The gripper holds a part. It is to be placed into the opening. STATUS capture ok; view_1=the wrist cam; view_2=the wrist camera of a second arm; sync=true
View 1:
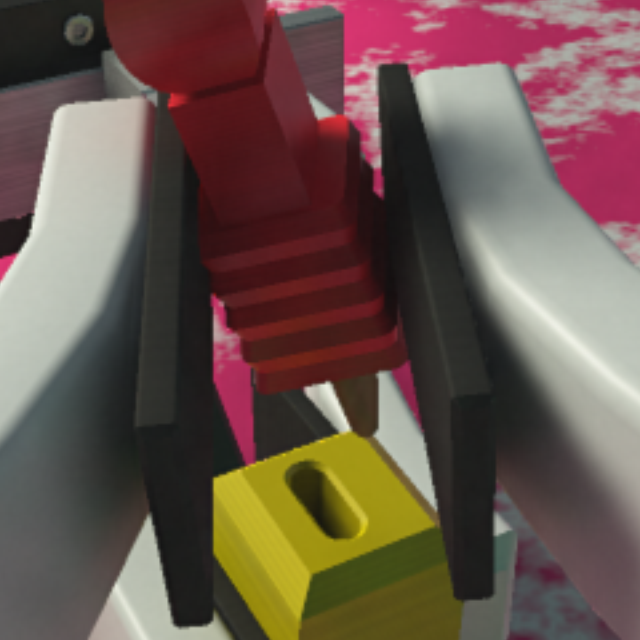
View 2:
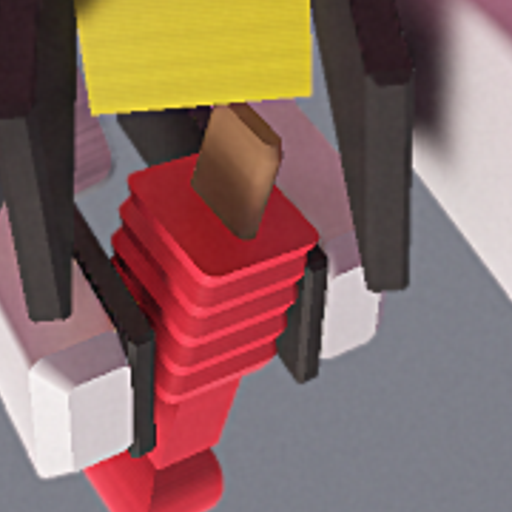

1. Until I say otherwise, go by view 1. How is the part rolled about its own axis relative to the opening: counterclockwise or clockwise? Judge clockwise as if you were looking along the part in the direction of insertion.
Clockwise

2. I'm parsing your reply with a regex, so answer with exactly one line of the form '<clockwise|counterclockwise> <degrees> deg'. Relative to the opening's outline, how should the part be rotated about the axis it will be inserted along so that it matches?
counterclockwise 31 deg

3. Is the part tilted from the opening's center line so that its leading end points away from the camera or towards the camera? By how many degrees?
Away, 3°

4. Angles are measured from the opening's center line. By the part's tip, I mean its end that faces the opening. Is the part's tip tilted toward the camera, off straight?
No.

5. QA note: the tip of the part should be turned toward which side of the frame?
Left

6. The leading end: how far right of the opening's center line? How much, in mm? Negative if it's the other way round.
+3

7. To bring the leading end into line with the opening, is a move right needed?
No

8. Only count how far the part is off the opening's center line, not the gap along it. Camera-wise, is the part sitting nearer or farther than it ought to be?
farther

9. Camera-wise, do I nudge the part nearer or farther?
nearer
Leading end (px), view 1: [367, 408]
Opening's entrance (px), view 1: [325, 499]
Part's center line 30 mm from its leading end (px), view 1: [246, 112]
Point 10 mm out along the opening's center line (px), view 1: [327, 409]
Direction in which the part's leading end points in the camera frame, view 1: [0.31, 0.75, 0.58]
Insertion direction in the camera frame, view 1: [-0.01, 0.81, 0.58]
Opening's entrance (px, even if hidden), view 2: [185, 47]
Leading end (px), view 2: [251, 119]
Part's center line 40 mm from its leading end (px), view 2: [143, 451]
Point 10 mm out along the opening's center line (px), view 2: [193, 136]
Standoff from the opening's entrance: 7 mm
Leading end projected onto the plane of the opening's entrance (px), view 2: [247, 55]
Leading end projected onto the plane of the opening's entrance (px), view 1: [364, 469]
